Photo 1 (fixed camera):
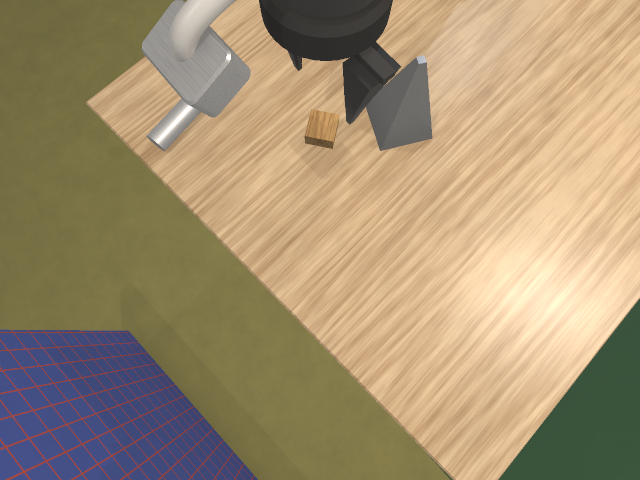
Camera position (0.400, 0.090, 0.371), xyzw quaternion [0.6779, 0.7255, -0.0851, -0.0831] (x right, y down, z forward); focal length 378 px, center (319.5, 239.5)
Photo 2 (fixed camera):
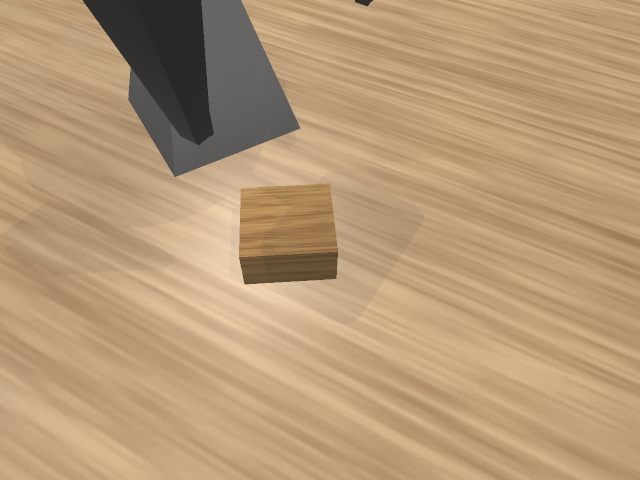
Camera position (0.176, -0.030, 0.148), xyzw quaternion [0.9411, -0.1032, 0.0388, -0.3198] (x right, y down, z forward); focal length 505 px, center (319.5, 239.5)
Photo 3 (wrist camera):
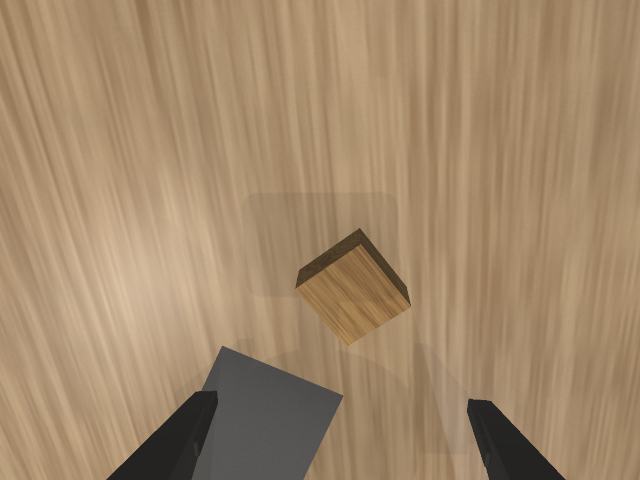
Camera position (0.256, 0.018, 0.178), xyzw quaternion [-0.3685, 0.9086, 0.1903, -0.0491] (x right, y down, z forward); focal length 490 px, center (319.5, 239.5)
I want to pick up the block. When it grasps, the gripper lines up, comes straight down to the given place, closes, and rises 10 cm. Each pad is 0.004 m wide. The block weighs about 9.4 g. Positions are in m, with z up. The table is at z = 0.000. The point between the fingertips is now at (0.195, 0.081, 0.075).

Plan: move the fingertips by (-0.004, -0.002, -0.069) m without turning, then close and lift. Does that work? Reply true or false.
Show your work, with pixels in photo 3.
Open fingertips: (271, 281) and (438, 284)
Their height above the table: 0.007 m
Way in: clear.
The fingers overlap it by 0.010 m from their tips.
Width at the pads: 0.041 m
Once gripped, the pads press on it about 20° from head-on.
Weight: about 9.4 g
Center of mass: (353, 287), 0.001 m horizontally from the middle of where it's gripped
The pads can hold that.
Answer: true

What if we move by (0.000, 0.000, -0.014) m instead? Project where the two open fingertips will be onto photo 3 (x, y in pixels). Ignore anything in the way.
(229, 363) and (456, 370)

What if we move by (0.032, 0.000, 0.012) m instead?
(96, 351) and (384, 359)

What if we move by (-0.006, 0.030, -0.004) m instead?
(173, 454) and (396, 462)

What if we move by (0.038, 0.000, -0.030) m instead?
(145, 257) and (360, 261)
